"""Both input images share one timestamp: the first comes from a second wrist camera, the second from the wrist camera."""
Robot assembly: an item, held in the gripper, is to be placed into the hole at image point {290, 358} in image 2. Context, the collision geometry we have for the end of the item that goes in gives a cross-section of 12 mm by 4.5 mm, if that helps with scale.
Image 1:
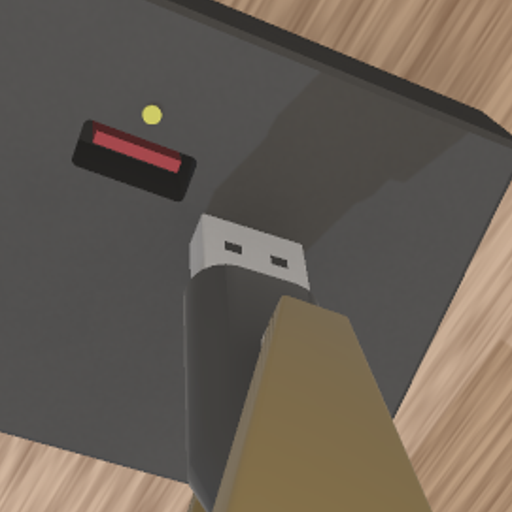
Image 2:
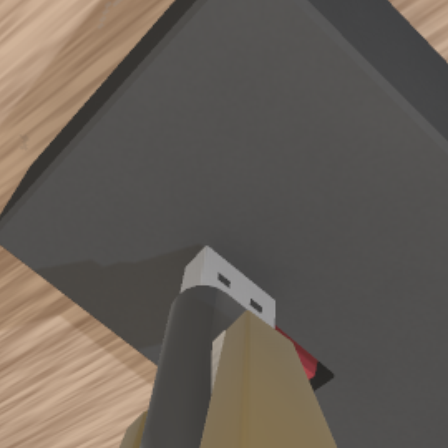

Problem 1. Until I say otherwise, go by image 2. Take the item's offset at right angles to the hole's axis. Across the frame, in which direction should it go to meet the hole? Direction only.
right

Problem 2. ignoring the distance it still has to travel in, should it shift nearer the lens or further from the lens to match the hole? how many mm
further from the lens, 11 mm

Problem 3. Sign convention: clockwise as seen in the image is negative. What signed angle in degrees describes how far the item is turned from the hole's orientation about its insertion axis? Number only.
2

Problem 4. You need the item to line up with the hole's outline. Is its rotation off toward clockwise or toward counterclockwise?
It's off toward counterclockwise.

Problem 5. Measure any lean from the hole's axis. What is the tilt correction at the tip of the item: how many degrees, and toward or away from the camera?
11° toward the camera

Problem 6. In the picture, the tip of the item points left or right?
left

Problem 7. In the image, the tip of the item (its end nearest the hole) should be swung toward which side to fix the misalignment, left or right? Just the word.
right
